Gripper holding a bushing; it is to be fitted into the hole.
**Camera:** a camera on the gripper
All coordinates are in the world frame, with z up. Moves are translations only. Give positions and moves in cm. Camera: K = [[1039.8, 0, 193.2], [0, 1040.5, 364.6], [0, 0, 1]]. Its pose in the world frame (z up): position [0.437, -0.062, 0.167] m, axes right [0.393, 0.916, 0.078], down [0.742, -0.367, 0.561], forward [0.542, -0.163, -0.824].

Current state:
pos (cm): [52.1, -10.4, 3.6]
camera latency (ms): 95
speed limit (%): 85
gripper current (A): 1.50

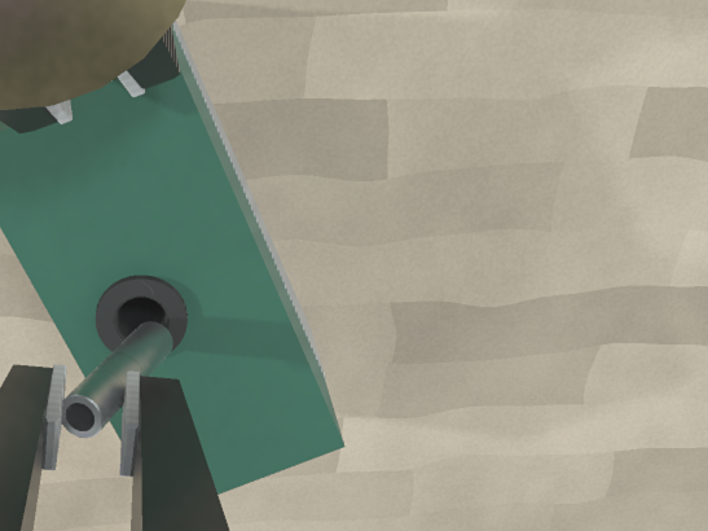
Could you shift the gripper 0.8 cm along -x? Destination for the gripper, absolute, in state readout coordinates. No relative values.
[51.3, -10.4, 3.6]
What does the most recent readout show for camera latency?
95 ms
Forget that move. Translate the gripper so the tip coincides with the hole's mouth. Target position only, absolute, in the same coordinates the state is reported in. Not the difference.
[51.8, -10.5, 3.3]
